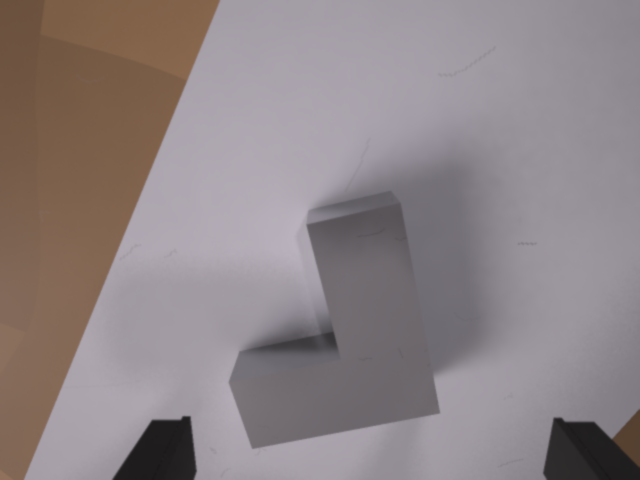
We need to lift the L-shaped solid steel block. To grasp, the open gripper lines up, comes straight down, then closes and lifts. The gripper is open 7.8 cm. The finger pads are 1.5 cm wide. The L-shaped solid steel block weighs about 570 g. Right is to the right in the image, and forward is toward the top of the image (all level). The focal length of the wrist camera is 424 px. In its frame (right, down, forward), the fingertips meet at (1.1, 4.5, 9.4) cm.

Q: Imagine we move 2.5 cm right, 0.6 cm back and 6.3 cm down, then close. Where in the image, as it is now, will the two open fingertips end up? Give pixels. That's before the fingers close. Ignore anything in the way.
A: (313, 328) and (526, 328)

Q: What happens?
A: It's held firmly, and lifts cleanly.

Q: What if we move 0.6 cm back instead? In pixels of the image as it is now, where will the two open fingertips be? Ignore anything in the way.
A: (196, 465) and (542, 466)

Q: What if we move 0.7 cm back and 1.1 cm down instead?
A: (210, 432) and (520, 433)

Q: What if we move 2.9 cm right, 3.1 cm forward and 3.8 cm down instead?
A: (325, 256) and (601, 256)
